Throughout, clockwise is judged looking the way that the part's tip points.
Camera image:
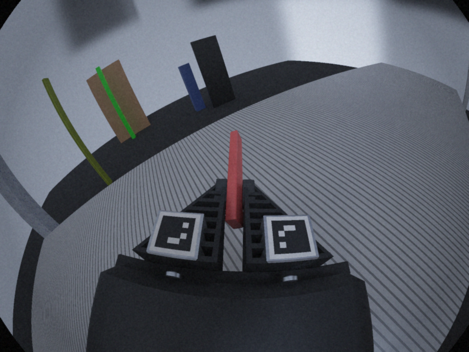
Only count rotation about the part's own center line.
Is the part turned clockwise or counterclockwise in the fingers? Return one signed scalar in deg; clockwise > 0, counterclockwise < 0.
-23
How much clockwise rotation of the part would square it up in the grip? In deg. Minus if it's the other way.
23
